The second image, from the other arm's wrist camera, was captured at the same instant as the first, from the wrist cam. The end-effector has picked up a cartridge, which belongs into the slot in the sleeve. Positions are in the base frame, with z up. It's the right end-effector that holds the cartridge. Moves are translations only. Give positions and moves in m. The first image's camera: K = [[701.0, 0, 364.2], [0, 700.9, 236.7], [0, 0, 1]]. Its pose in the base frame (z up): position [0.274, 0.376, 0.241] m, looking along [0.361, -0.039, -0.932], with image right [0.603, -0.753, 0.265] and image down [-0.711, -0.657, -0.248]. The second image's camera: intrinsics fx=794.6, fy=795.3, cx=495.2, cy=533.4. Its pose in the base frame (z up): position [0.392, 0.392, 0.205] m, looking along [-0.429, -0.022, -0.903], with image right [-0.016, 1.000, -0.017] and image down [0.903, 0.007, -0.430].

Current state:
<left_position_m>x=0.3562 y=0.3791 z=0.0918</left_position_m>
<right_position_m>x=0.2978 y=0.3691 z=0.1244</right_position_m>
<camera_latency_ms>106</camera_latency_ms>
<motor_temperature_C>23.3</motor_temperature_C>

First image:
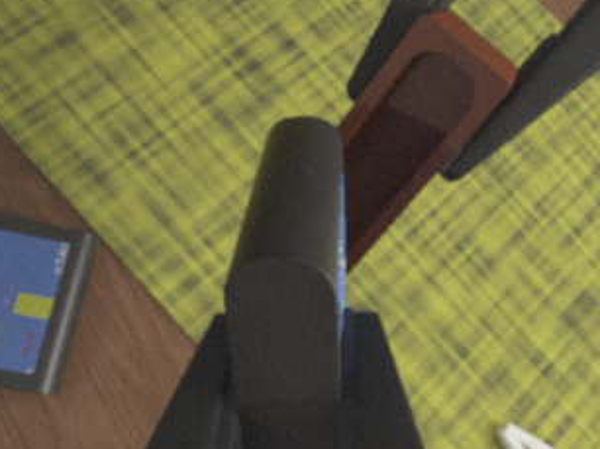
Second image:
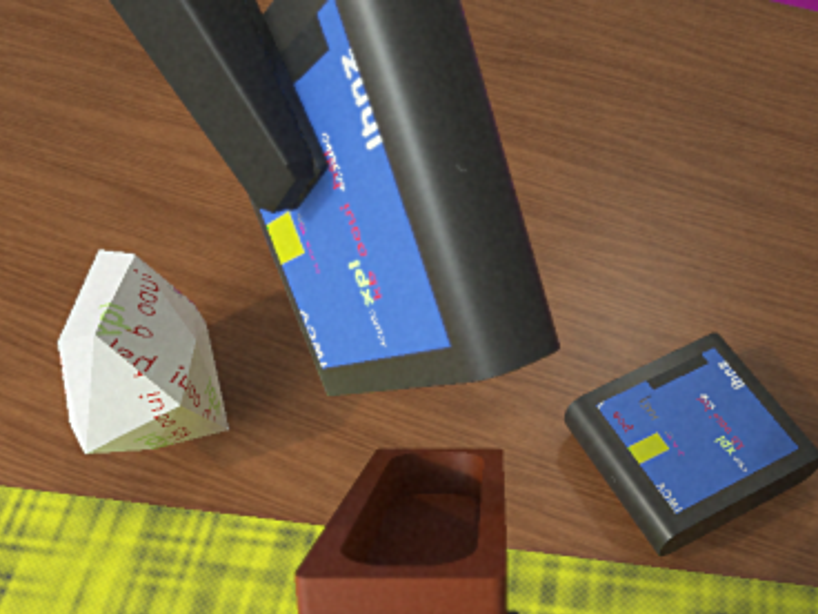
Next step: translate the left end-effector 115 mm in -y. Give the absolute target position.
x=0.3562 y=0.2641 z=0.0918
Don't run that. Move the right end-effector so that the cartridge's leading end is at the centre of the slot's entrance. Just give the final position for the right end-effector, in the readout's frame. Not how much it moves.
x=0.3196 y=0.3700 z=0.1255
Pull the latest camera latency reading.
106 ms
